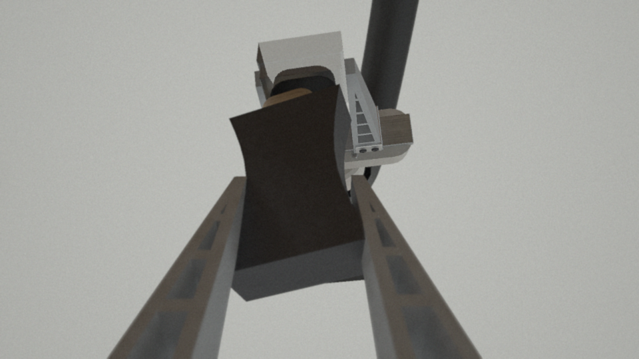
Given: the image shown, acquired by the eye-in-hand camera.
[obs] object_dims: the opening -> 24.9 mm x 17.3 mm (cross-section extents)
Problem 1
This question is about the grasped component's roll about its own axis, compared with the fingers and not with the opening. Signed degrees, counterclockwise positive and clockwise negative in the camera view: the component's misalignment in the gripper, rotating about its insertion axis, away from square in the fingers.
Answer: 18°
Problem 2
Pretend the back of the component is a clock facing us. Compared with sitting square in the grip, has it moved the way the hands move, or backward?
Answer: It has moved backward, 18°.
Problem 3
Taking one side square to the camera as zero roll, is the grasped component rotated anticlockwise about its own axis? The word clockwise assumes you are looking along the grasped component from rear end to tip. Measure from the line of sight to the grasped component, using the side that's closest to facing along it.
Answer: yes
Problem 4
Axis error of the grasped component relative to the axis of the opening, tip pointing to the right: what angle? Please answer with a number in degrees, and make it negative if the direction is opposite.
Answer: -4
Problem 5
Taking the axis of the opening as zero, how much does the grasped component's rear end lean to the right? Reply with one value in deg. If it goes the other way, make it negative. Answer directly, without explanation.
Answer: 4
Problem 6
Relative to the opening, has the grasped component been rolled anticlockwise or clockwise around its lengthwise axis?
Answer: anticlockwise
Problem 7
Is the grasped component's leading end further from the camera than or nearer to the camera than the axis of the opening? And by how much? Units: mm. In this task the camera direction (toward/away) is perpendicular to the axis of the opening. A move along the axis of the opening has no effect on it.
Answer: 3 mm further
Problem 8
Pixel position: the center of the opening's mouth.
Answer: [304, 98]
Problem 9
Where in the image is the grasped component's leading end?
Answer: [290, 105]
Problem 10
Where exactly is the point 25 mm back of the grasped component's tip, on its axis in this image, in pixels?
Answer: [293, 149]
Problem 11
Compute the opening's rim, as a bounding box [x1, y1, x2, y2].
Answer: [272, 78, 336, 116]
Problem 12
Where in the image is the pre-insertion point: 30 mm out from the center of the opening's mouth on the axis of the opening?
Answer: [305, 152]
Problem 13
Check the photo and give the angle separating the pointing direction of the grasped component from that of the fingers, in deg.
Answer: 20
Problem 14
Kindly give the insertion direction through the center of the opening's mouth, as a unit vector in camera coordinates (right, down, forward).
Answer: [-0.03, -0.76, 0.65]
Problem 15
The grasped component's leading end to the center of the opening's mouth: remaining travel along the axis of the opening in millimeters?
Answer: 1 mm
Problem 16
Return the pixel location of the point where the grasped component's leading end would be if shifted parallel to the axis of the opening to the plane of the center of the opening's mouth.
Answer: [290, 103]
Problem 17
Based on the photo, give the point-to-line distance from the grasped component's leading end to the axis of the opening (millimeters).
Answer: 6
